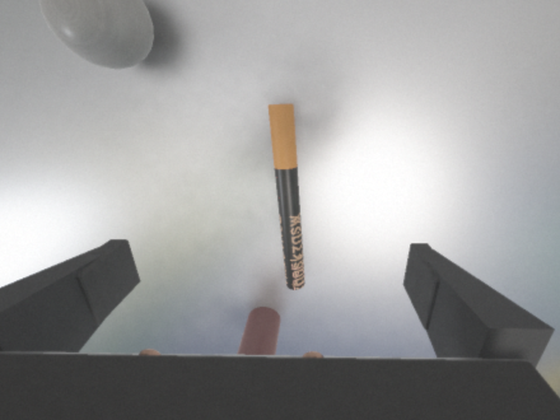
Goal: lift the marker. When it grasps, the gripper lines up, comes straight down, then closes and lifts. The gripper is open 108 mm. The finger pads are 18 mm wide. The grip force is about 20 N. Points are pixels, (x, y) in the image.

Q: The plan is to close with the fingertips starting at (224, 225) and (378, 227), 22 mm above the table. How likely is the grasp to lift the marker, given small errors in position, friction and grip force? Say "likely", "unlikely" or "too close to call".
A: unlikely
